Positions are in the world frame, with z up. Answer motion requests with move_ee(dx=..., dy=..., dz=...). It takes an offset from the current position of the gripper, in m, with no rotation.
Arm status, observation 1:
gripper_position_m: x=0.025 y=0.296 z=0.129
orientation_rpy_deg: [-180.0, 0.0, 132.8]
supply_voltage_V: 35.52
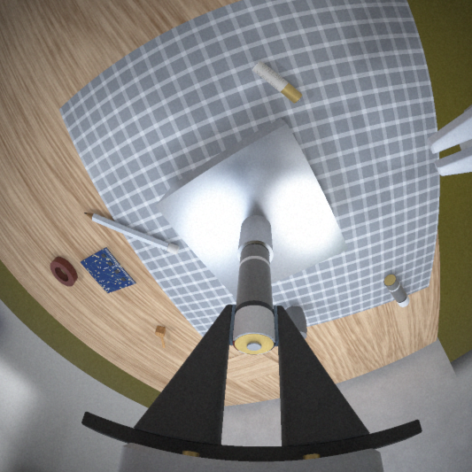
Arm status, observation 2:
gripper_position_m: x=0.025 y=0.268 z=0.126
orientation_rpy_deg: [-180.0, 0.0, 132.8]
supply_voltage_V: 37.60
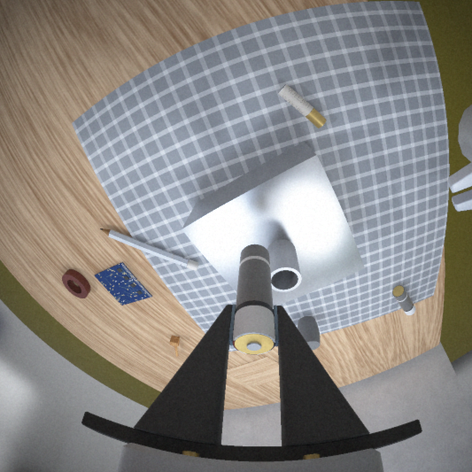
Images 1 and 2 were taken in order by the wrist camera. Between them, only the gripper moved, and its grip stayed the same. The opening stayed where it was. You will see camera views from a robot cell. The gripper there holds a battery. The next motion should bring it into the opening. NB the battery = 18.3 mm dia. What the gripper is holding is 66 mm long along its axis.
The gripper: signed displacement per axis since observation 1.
x=0.000 y=-0.028 z=-0.003
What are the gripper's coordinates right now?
x=0.025 y=0.268 z=0.126
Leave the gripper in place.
move_ee(dx=0.000, dy=0.000, dz=0.000)
